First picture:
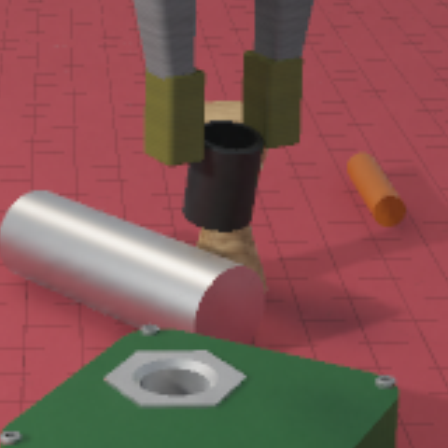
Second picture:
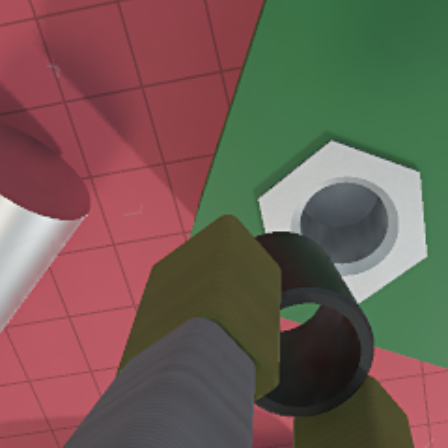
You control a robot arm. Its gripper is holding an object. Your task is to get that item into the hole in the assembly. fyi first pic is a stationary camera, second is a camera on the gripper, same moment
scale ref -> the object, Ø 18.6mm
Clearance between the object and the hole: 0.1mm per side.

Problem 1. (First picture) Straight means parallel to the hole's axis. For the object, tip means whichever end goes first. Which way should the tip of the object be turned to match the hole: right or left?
Right
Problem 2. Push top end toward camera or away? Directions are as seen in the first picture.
away
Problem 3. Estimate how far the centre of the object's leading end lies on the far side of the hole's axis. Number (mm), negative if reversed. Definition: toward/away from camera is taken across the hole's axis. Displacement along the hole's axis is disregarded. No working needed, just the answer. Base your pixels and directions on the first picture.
+12.4
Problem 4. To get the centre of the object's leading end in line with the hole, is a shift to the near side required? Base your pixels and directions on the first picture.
yes
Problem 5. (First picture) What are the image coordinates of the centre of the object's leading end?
(217,214)
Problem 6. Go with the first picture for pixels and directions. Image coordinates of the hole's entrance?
(175,376)
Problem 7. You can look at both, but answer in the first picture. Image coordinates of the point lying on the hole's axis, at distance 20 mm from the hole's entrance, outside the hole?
(176,308)
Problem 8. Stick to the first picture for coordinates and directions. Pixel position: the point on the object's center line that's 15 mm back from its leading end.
(224,164)
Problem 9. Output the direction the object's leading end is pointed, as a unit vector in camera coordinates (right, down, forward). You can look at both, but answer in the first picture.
[-0.09, 0.85, 0.52]
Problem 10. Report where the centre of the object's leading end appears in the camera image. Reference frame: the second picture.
(278,288)
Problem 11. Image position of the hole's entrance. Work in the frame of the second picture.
(344,228)
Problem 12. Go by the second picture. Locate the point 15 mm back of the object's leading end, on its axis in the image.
(294,328)
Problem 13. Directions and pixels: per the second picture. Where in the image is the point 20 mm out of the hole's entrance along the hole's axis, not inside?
(351,273)
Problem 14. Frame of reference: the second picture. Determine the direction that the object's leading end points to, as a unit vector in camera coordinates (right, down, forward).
[-0.15, -0.40, 0.90]
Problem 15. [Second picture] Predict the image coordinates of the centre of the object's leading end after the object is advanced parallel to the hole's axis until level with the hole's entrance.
(280,187)
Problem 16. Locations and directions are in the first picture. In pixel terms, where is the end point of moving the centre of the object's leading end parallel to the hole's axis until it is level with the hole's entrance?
(213,358)
